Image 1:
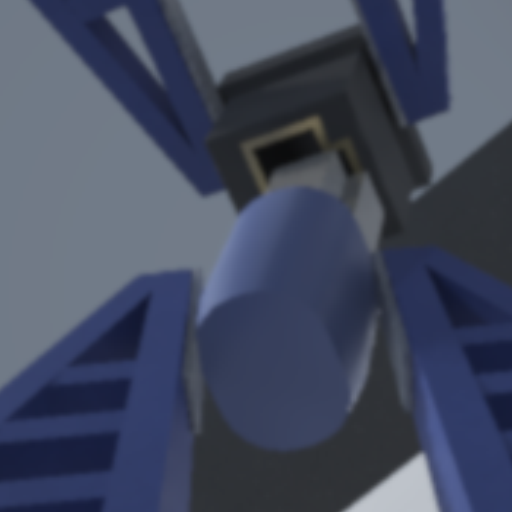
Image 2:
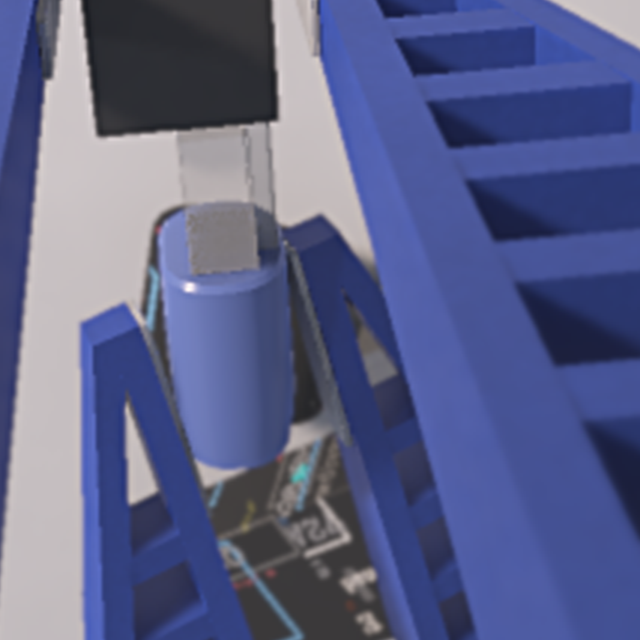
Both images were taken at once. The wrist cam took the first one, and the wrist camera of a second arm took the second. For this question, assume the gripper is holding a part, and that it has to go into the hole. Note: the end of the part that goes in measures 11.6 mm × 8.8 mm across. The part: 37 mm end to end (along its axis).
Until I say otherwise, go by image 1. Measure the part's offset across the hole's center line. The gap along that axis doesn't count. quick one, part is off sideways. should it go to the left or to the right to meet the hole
to the left
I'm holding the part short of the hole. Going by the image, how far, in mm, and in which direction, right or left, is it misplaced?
2.9 mm, right
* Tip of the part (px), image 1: (326, 208)
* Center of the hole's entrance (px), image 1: (304, 188)
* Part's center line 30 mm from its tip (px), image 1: (285, 333)
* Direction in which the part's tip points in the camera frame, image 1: [0.12, -0.41, 0.90]
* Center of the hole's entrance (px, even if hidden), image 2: (184, 89)
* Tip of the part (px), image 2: (209, 108)
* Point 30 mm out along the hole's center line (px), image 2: (208, 351)
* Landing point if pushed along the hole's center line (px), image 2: (207, 78)
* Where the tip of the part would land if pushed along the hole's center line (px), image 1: (329, 197)
